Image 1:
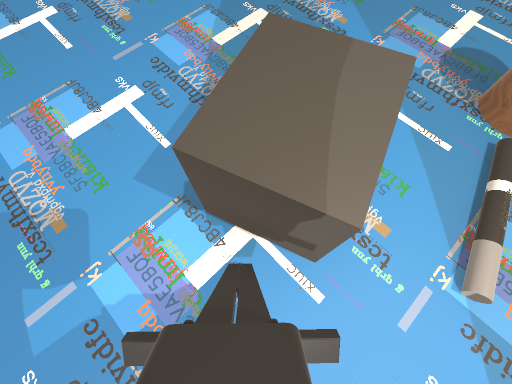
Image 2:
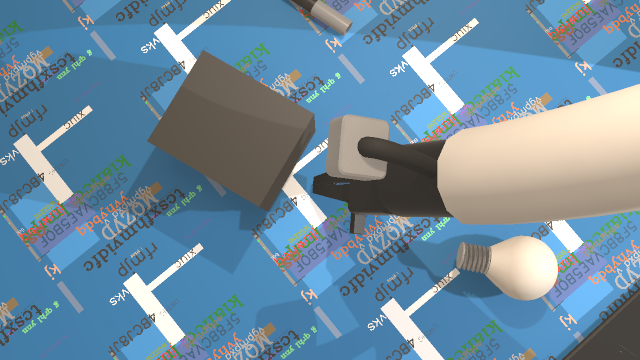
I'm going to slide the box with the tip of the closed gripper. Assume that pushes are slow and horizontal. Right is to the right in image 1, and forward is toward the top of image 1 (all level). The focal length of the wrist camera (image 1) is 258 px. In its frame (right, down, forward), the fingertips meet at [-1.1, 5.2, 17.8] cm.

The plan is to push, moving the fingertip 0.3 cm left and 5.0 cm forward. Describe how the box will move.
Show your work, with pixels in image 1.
The push goes from [240, 267] to [238, 200].
In image 1, it goes mostly up.
The center of mass is at [293, 147]. Projected to the push's height, it's at [287, 172].
The push's line passes left of the center of mass.
Pushing up, left of the center of mass, turns it clockwise.
Answer: It slides, and turns clockwise by about 10° (seen from above).
